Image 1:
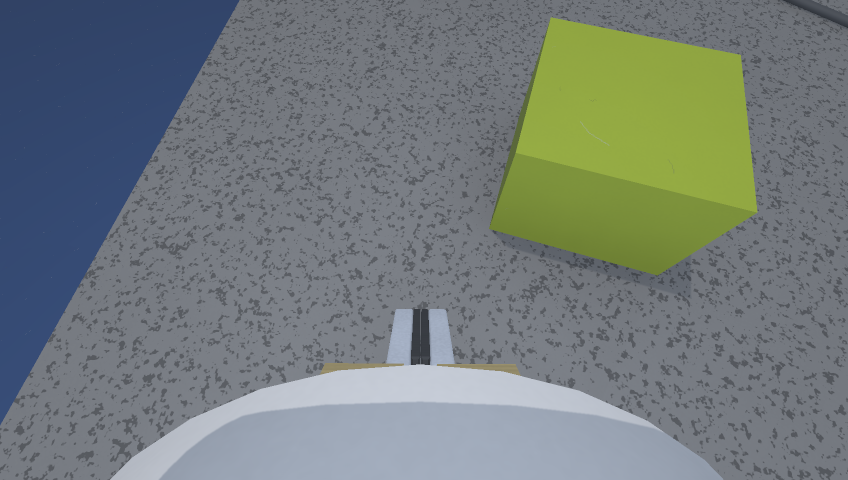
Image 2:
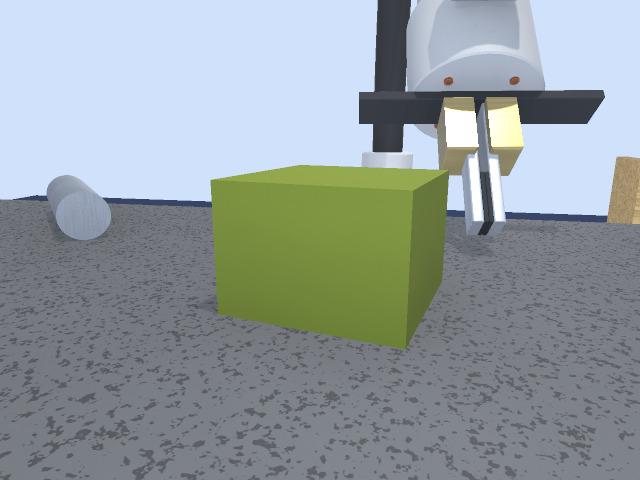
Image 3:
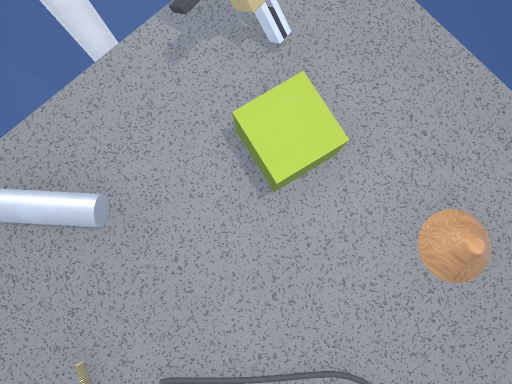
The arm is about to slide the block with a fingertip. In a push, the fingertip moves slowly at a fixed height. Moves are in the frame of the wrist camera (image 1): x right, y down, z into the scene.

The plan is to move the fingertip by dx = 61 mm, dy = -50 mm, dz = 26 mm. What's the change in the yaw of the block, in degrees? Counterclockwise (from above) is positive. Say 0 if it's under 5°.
0
